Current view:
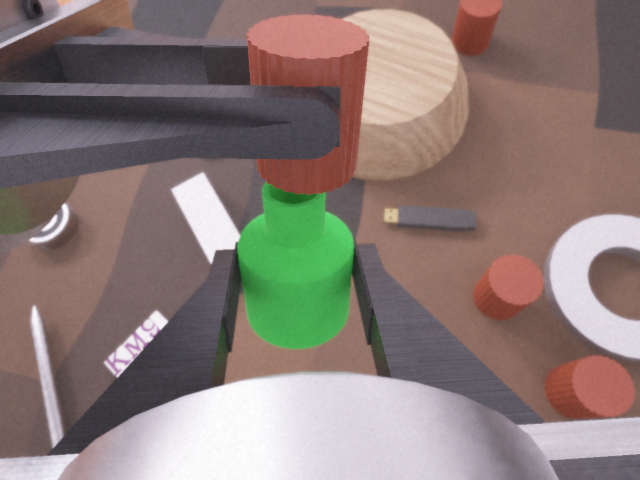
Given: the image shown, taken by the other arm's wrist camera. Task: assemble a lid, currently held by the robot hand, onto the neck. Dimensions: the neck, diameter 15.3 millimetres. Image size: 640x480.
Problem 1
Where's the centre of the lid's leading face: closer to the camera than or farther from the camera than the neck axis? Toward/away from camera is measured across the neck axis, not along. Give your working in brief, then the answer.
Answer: Leading end at (306, 164), neck at (293, 188)
Gap along the axis ≈ 9.2 mm
Pushed straight on, it lands at (307, 197)
Its miss has a component of 9.7 px closer to the camera
Scale that way ≈ 2.43 px/mm
Offset = 9.7 / 2.43 = 4.0 mm
=> Closer
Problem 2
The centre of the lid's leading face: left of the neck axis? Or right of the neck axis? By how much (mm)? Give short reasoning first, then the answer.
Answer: Leading end at (306, 164), neck at (293, 188)
Gap along the axis ≈ 9.2 mm
Pushed straight on, it lands at (307, 197)
Its miss has a component of 13.1 px right
Scale that way ≈ 4.2 px/mm
Offset = 13.1 / 4.2 = 3.1 mm
=> Right, 3.1 mm
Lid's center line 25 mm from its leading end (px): (308, 50)
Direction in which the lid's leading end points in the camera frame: [-0.03, 0.72, 0.69]
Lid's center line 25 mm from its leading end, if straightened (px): (305, 47)
